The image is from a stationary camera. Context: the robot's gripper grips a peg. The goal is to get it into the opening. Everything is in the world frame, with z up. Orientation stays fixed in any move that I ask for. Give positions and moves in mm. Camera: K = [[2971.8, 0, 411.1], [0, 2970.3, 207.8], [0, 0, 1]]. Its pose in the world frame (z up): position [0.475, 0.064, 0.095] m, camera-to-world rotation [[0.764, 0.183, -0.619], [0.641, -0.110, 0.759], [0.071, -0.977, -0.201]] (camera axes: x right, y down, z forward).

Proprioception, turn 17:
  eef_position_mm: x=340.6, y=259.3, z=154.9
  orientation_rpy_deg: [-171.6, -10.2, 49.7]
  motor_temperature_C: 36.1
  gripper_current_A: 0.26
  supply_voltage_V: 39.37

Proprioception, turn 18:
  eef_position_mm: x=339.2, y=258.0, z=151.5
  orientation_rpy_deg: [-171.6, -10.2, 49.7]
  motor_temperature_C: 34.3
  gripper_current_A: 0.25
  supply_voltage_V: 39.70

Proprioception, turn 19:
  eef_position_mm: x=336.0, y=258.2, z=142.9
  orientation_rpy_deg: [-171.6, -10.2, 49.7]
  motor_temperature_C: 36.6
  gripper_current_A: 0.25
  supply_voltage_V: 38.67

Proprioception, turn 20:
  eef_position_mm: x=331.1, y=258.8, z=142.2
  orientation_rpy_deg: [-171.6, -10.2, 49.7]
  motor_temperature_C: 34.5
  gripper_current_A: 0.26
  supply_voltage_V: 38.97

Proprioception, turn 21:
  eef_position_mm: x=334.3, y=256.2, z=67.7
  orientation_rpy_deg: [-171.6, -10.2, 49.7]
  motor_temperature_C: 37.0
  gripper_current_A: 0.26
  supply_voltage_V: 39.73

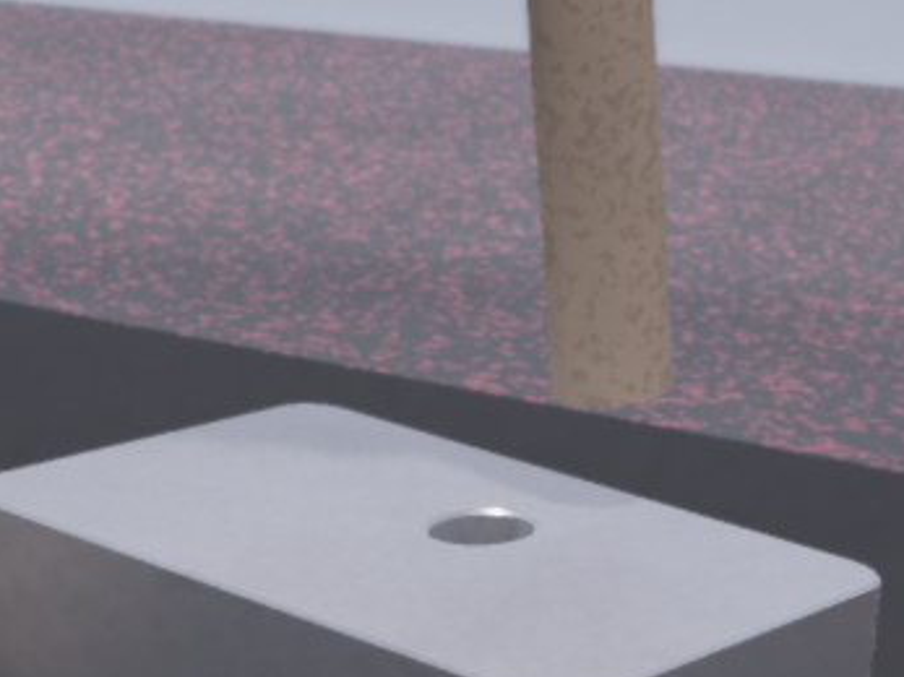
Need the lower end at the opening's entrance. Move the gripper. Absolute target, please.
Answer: x=330.5, y=244.4, z=56.9
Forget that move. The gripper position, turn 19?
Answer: x=336.0, y=258.2, z=142.9
